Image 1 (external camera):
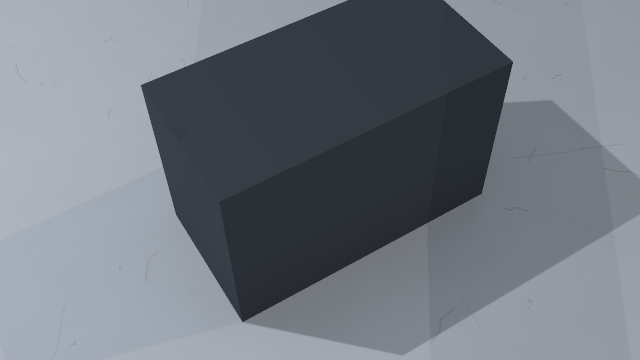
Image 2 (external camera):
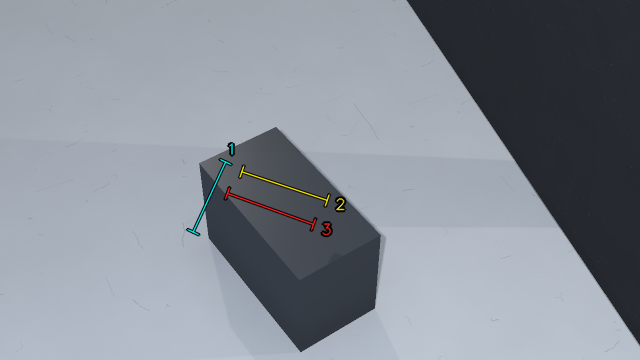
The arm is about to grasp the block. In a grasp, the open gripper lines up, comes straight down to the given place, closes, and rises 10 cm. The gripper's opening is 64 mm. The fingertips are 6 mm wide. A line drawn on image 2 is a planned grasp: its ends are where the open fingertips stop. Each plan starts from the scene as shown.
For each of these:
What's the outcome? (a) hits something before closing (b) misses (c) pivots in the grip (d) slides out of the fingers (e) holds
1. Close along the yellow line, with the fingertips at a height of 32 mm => d
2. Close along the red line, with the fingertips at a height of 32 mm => a
